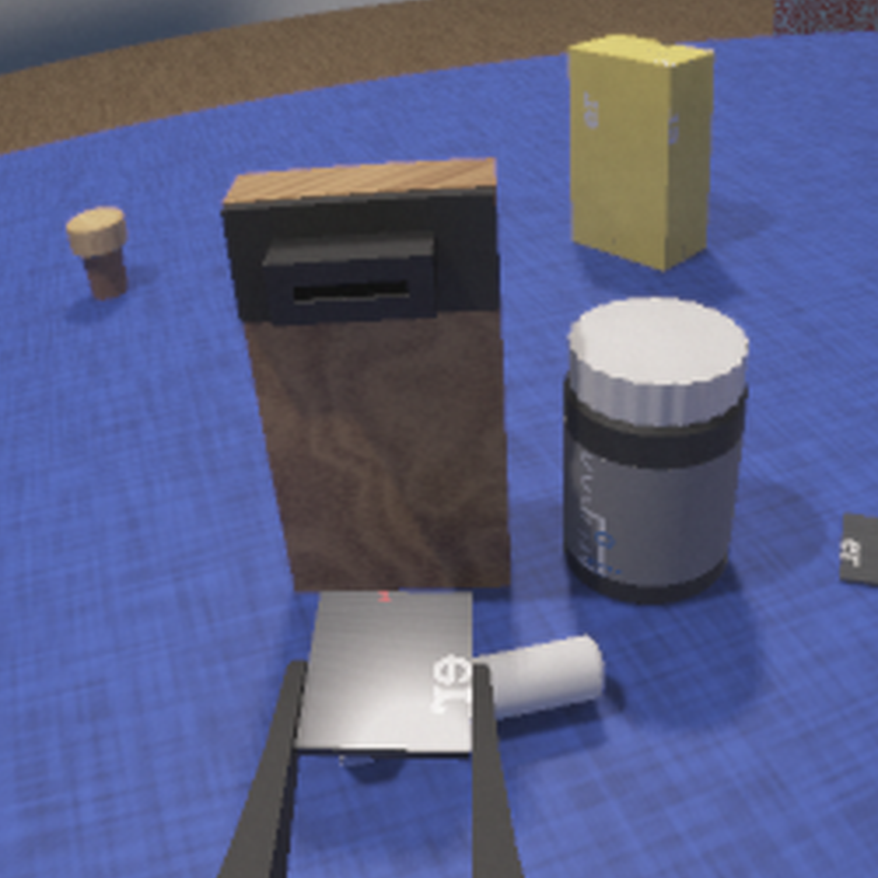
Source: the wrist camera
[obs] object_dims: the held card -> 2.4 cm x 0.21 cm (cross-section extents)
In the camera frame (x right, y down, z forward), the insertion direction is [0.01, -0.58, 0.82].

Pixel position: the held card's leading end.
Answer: (396, 595)

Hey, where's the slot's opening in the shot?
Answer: (349, 291)

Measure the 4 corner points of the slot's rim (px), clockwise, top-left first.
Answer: (292, 288), (406, 281), (407, 295), (294, 301)

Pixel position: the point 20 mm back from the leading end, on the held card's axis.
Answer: (388, 689)

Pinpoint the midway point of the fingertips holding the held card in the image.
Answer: (389, 669)

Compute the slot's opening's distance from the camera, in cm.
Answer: 23.2 cm

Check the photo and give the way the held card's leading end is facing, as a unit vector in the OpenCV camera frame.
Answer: [0.02, -0.58, 0.81]

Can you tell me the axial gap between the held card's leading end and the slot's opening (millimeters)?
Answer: 85

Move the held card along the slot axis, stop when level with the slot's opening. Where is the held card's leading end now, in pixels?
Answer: (418, 336)

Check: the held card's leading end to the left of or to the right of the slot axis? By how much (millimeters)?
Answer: 17 mm right

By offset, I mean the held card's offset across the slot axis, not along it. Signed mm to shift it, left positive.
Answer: 17 mm

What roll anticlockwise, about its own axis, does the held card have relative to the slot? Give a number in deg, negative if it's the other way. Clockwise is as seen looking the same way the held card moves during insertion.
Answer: -3.1

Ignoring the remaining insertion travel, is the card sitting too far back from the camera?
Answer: Yes.

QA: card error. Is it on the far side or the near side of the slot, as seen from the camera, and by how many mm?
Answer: Far side, 9 mm
